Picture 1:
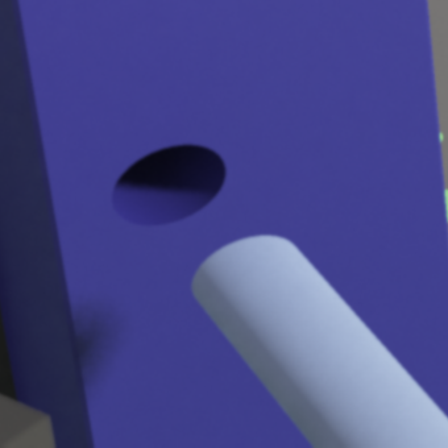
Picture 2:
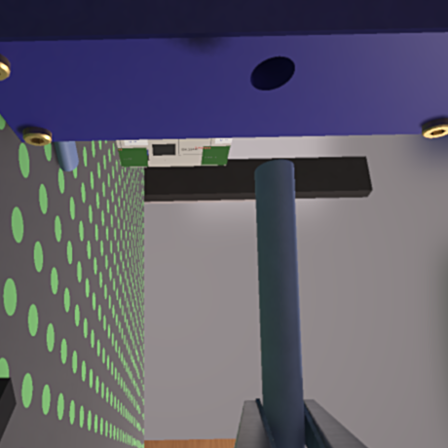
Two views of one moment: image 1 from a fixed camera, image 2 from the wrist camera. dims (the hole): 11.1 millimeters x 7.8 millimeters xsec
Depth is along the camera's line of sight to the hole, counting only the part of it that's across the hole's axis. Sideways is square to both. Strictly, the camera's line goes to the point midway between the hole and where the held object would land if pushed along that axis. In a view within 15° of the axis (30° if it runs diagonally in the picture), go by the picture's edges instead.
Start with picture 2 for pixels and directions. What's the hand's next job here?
It's lined up and straight, so push it straight in.
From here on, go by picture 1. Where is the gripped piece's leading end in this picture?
(245, 272)
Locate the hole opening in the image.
(169, 185)
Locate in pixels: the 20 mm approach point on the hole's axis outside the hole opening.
(251, 283)
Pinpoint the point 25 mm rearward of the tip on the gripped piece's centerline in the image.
(365, 414)
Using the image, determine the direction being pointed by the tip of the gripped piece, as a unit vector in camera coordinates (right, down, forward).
[-0.44, -0.39, 0.81]
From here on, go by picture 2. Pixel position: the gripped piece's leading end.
(273, 169)
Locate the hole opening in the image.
(272, 74)
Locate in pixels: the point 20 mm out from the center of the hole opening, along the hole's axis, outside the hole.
(276, 182)
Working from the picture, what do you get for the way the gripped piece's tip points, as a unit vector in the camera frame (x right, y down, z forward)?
[-0.02, -1.00, 0.09]
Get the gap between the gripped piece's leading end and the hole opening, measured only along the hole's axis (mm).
17.6 mm
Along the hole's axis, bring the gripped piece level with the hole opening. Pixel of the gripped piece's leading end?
(270, 75)
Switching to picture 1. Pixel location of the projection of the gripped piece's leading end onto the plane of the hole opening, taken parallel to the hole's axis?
(173, 187)
